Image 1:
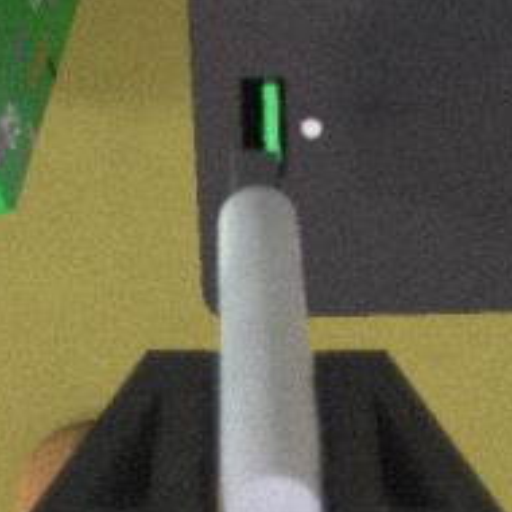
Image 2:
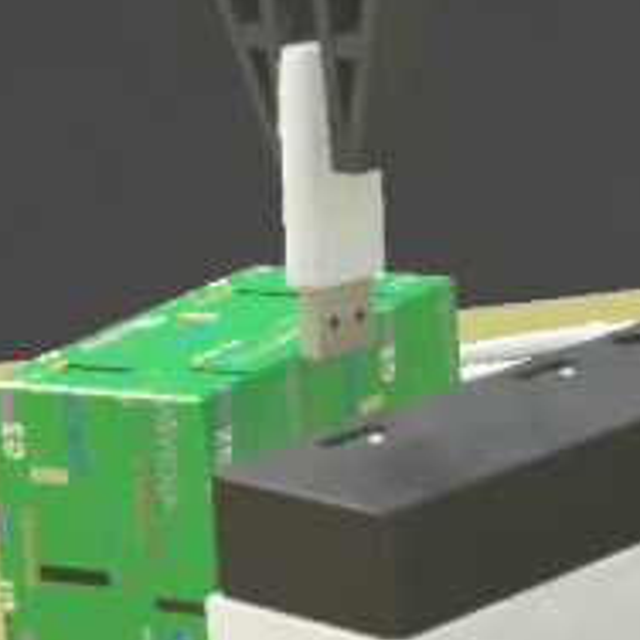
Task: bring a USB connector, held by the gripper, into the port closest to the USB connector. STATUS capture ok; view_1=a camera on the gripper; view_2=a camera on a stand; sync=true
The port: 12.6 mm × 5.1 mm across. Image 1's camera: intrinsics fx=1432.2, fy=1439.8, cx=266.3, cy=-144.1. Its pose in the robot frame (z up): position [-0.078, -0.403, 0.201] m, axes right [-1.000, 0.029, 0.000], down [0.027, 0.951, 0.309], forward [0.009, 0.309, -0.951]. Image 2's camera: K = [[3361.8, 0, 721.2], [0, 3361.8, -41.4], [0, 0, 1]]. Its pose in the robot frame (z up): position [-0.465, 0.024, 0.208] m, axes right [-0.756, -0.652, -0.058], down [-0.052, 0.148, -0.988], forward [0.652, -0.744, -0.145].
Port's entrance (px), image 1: (263, 128)
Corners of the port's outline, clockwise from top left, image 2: (312, 443), (370, 423), (392, 428), (334, 448)
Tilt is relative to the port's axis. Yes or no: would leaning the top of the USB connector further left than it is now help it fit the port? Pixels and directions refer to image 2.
yes
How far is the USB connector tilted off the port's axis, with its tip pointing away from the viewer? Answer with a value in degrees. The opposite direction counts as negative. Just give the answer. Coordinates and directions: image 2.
1
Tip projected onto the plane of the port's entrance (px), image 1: (256, 134)
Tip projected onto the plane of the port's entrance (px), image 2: (345, 436)
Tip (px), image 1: (255, 202)
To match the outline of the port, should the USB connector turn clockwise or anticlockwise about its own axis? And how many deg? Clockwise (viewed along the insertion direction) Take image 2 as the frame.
2° anticlockwise
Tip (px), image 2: (339, 351)
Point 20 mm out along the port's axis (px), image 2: (343, 314)
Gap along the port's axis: 14.0 mm
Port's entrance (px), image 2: (353, 436)
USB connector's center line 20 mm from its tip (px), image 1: (260, 319)
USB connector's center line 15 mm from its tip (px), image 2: (335, 259)
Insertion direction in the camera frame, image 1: [0.00, -0.31, 0.95]
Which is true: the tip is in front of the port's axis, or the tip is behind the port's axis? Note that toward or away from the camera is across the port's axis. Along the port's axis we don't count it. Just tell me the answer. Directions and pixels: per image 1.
Behind
